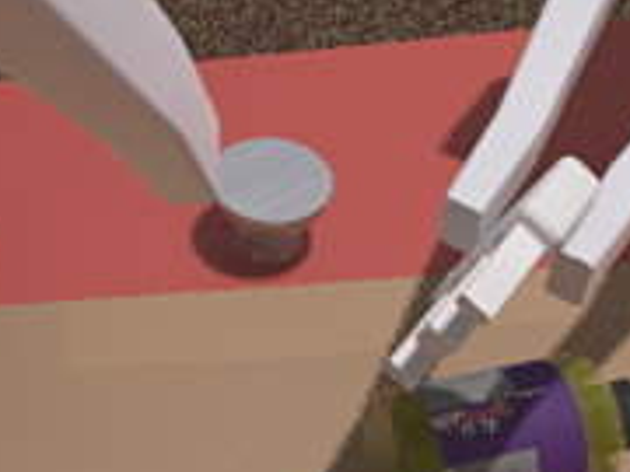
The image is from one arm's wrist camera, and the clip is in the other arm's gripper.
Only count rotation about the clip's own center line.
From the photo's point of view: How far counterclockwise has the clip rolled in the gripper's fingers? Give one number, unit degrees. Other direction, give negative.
-23
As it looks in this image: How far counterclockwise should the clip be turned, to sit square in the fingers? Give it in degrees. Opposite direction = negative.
23
